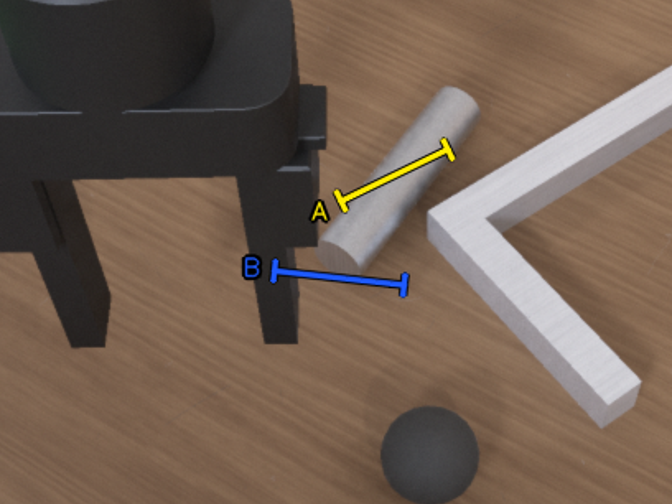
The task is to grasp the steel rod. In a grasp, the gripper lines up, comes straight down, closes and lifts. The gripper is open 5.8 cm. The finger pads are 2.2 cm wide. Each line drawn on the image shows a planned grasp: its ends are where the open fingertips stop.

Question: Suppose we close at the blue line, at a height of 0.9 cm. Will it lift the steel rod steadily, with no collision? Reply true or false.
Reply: false
